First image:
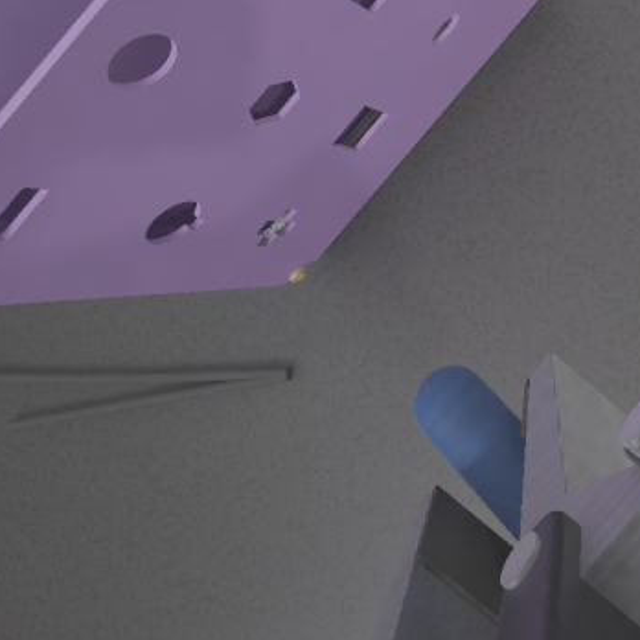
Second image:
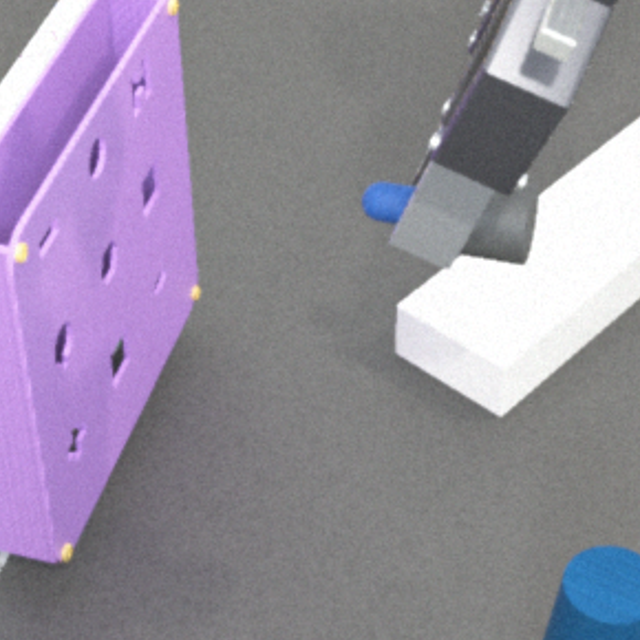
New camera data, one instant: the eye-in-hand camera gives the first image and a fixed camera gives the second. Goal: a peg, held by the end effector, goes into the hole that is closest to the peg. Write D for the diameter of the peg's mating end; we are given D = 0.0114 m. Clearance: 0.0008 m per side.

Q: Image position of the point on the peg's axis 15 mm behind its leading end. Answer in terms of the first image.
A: [494, 451]

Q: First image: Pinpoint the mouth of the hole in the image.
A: [143, 62]

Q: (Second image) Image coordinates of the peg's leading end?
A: [362, 198]

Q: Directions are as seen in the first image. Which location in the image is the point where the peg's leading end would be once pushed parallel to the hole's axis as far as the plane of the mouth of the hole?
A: [141, 59]

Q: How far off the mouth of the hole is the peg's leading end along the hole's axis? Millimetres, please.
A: 80.7 mm

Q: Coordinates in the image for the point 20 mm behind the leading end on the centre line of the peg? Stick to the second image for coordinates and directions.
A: [432, 209]

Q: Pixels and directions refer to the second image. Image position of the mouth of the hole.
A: [97, 157]

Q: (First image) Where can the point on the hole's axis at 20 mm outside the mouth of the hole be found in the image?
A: [204, 129]

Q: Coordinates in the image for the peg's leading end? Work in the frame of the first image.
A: [427, 377]

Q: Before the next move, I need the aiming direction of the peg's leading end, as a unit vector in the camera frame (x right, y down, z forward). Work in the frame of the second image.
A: [-0.95, -0.15, 0.28]

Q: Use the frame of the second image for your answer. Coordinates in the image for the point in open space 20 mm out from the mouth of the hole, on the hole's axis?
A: [161, 168]

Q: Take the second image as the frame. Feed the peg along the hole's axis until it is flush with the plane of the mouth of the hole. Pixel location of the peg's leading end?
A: [97, 155]

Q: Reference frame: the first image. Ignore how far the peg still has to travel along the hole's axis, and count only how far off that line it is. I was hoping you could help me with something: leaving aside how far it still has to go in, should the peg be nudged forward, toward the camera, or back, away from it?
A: back

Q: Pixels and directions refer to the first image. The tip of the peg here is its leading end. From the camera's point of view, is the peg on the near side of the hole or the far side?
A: The near side.
